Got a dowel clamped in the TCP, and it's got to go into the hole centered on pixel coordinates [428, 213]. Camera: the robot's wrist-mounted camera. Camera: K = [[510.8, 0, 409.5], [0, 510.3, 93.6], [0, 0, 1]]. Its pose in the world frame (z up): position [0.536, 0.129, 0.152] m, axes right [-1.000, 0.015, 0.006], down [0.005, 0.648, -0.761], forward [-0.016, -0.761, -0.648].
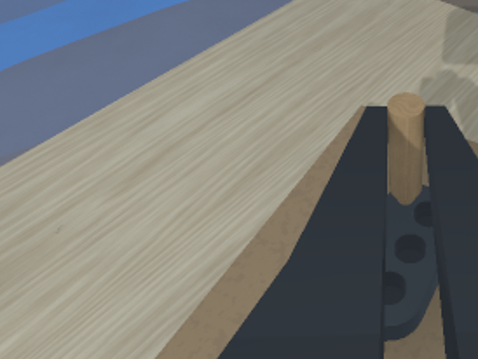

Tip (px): (405, 198)
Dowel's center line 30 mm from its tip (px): (405, 130)
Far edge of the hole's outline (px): (428, 200)
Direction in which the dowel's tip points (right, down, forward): [-0.01, 0.76, 0.65]
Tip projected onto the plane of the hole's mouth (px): (405, 213)
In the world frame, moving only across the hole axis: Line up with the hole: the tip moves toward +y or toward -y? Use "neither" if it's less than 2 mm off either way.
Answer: neither
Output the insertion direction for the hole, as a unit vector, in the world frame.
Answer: [0.00, 0.00, -1.00]
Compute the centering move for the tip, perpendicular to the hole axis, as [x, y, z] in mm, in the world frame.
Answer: [-7.4, 0.2, 0.0]
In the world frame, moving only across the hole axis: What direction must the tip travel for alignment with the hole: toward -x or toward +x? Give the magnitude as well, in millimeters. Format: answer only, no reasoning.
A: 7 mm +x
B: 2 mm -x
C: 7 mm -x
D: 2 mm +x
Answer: C
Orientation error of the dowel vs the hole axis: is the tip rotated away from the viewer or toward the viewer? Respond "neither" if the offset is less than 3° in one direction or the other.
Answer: neither
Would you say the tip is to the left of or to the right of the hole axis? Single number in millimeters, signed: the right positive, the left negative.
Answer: -7
